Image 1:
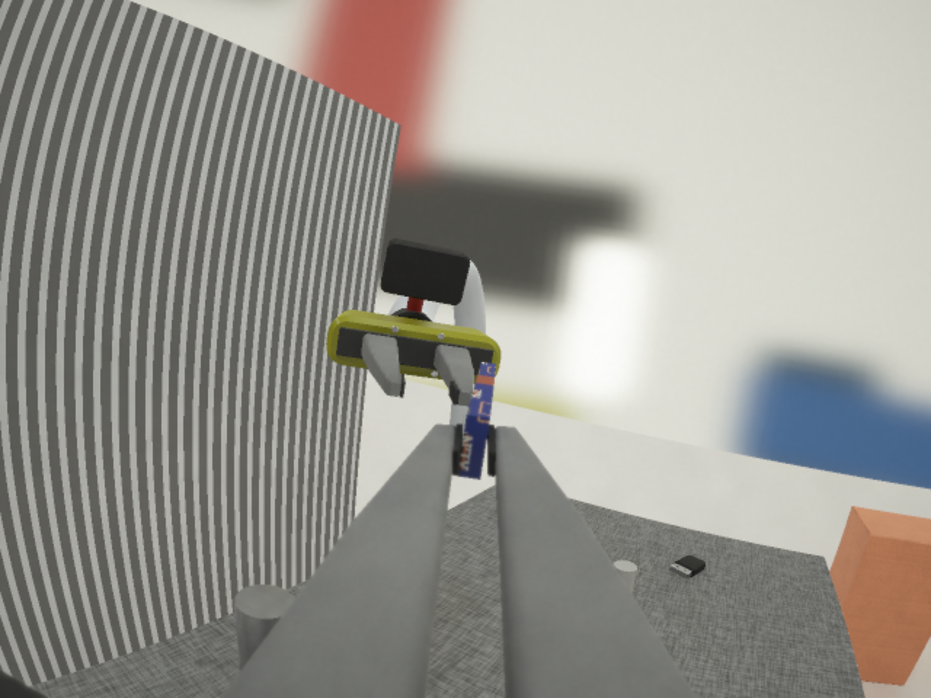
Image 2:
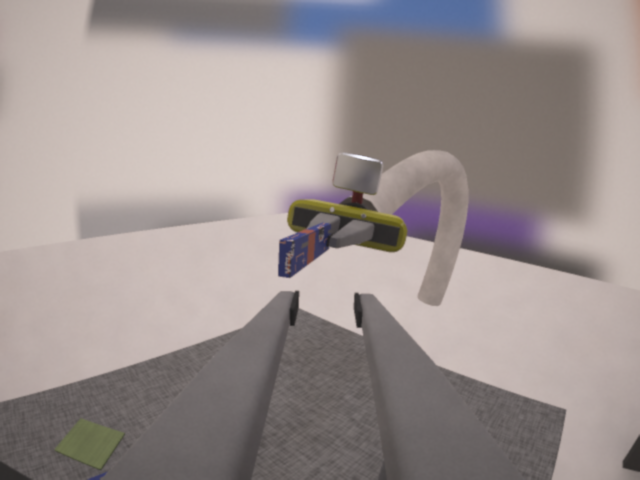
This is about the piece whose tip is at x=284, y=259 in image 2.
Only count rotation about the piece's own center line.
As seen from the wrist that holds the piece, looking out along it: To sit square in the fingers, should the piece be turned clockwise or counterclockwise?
counterclockwise
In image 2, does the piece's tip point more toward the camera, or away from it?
toward
